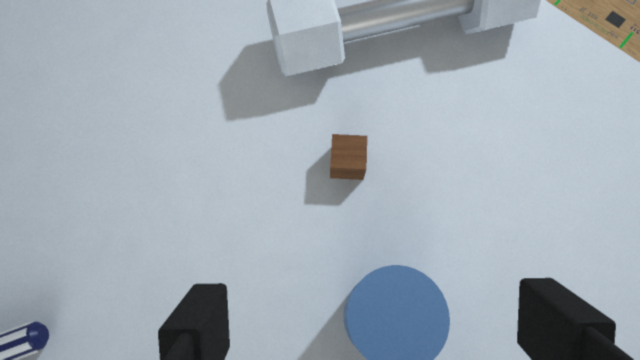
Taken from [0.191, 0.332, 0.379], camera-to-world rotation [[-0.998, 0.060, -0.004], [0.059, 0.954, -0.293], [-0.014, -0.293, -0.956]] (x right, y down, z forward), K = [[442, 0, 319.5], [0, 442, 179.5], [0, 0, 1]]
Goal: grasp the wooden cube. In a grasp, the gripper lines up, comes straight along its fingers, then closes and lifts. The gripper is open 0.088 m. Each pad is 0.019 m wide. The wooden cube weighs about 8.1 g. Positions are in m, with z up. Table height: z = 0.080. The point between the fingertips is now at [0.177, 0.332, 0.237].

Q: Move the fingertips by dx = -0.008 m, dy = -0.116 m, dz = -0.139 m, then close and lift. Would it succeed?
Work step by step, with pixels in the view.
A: Open fingertips: [284, 137] and [413, 135]
Their height above the table: 0.018 m
Way in: clear.
The fingers overlap it by 0.010 m from their tips.
Width at the pads: 0.024 m
Once gripped, the pads press on it head-on.
Weight: about 8.1 g
Center of mass: [348, 157]
The pads can hold that.
Answer: Yes.
